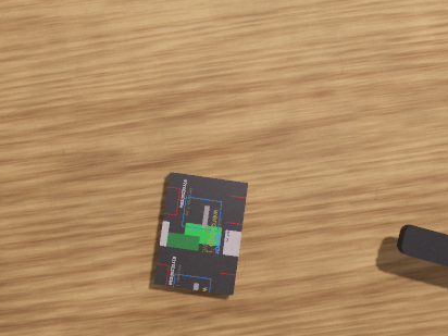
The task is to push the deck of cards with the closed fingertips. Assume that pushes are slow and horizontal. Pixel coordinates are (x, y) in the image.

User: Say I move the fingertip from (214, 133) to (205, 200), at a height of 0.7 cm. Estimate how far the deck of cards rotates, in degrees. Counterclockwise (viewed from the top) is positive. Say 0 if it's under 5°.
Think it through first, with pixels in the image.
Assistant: In the image, it goes mostly down.
The center of mass is at (201, 232).
The push's line passes through the center of mass.
Pushing down, through the center of mass, slides it with almost no turn.
Answer: 0
